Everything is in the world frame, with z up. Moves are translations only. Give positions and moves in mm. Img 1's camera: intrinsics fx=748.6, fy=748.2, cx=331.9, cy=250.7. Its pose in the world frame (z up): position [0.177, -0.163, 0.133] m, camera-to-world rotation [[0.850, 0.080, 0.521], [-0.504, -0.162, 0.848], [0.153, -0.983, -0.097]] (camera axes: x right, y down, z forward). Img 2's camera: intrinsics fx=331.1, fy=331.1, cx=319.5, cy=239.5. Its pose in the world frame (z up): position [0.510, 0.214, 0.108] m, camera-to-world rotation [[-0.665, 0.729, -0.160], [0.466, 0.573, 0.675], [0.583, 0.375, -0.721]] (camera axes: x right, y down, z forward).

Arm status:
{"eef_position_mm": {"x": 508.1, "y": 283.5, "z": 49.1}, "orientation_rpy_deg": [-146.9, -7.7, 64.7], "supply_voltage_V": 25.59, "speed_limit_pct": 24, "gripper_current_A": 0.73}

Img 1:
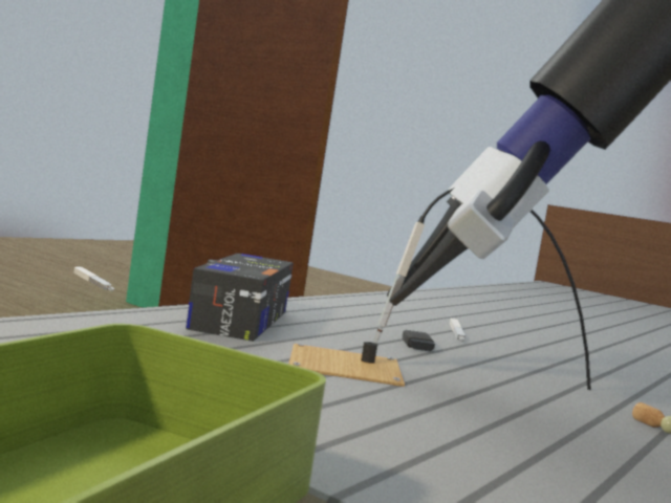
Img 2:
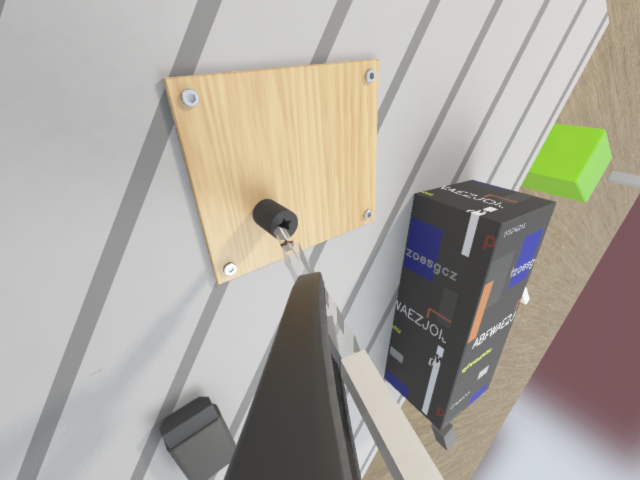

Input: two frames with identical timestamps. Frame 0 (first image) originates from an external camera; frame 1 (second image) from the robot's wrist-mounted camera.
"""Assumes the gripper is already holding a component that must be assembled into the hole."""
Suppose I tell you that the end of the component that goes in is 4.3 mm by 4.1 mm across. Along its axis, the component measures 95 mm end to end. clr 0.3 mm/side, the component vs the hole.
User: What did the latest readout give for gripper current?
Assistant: 0.73 A

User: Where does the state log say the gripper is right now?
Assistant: {"x": 508.1, "y": 283.5, "z": 49.1}

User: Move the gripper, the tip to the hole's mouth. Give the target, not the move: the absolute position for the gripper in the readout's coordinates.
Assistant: {"x": 505.4, "y": 285.1, "z": 48.0}

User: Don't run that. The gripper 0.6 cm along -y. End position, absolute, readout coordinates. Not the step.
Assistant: {"x": 508.1, "y": 277.5, "z": 49.1}
